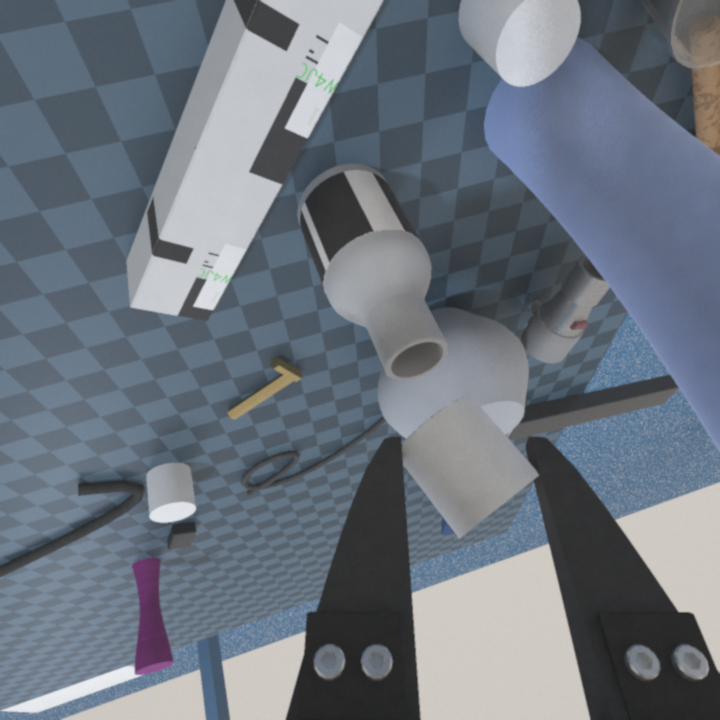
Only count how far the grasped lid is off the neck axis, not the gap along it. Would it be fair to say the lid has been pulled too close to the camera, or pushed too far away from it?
pulled
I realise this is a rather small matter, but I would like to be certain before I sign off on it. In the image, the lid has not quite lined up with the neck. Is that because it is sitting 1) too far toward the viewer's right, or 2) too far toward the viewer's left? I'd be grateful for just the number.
2
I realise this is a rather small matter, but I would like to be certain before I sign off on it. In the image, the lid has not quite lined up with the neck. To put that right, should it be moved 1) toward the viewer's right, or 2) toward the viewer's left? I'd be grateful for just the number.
1
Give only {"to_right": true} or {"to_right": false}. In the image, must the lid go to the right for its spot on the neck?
{"to_right": true}
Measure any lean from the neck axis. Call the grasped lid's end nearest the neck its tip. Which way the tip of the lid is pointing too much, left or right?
It points too much to the left.
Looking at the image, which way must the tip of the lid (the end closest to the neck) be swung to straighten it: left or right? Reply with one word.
right
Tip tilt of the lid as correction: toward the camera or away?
As correction, the tip should be tilted 14° away from the camera.
